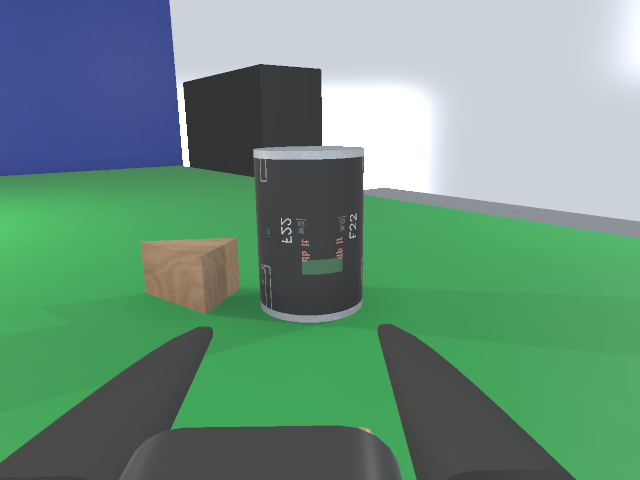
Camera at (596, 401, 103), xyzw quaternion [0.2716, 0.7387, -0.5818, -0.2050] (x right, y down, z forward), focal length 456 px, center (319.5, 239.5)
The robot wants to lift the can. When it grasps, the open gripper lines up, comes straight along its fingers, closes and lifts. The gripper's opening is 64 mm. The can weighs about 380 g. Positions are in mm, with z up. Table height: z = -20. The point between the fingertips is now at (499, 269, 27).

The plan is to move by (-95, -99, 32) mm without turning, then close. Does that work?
No.
